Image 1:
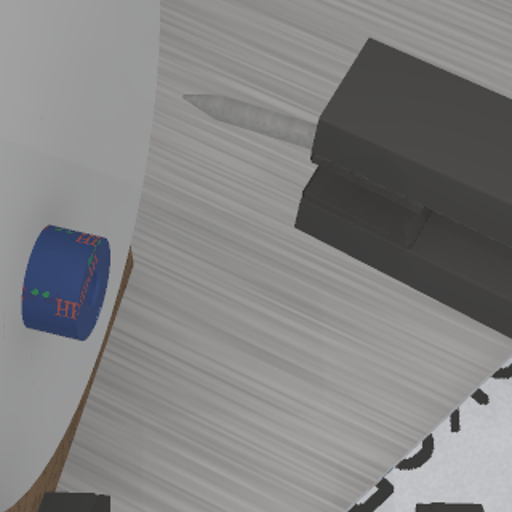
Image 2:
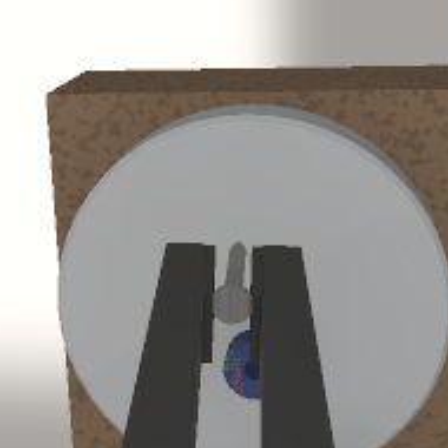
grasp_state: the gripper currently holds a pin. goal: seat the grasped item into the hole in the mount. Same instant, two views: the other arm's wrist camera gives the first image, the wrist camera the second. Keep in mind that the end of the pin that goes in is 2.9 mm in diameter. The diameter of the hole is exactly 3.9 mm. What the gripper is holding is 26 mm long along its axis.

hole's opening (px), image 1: (93, 289)
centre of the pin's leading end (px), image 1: (183, 96)
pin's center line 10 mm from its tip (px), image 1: (265, 121)
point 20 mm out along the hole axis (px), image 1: (268, 331)
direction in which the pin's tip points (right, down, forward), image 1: [-0.94, -0.32, 0.09]
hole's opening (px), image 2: (254, 371)
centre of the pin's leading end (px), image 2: (238, 242)
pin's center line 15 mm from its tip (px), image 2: (235, 275)
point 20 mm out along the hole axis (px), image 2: (244, 421)
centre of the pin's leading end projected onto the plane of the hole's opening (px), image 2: (240, 237)
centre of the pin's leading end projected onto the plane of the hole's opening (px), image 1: (159, 91)
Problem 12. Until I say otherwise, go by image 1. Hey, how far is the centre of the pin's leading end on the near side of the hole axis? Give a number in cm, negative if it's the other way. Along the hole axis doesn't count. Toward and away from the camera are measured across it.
-1.17
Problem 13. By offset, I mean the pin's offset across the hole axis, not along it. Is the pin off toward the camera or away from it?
away
